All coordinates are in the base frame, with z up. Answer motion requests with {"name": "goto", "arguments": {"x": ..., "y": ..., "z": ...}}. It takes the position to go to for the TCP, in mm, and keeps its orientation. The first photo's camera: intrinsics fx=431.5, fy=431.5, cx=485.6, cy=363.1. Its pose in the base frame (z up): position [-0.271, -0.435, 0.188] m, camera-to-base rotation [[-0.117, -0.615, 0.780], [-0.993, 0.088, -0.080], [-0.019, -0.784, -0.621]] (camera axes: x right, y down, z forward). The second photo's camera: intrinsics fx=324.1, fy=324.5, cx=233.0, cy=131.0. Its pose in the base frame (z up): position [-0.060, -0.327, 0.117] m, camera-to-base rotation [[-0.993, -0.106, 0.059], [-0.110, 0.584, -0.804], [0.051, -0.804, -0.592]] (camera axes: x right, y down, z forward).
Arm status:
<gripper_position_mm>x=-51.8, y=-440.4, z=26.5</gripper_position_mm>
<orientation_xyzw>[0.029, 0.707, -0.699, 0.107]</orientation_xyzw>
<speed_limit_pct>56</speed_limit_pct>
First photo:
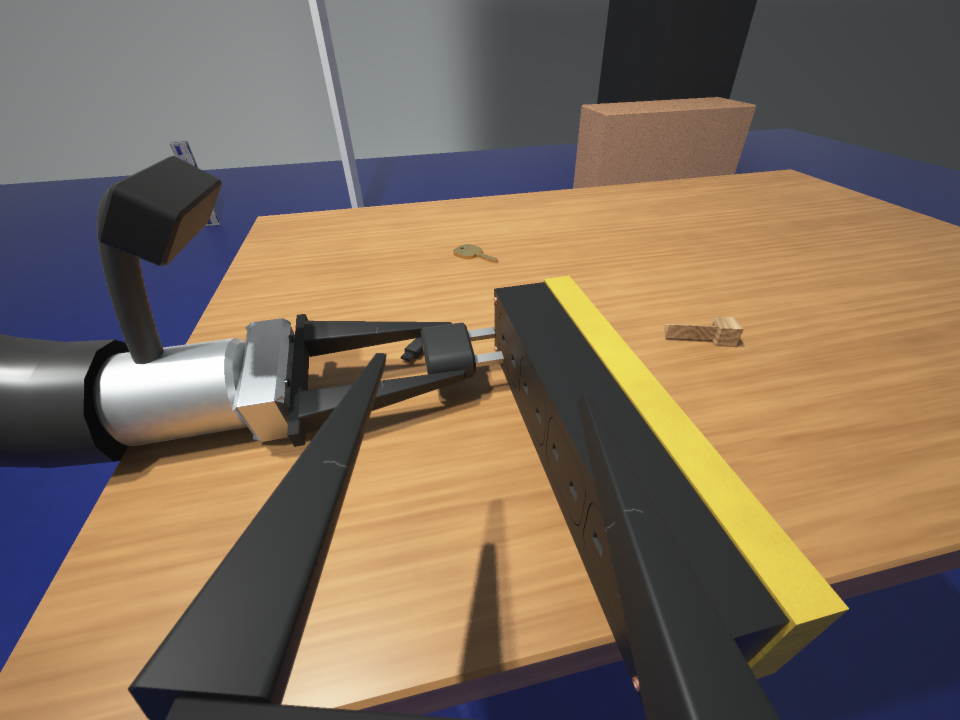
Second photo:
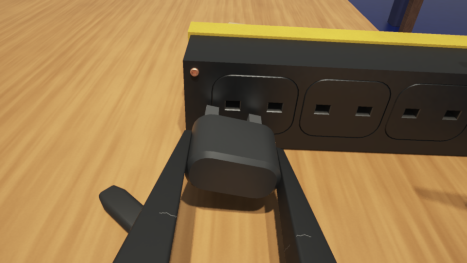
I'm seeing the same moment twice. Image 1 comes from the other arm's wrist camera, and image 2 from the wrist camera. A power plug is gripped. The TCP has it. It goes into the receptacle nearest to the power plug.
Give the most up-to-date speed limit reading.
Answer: 56%

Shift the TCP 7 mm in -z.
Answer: {"name": "goto", "arguments": {"x": -51.8, "y": -440.4, "z": 19.5}}
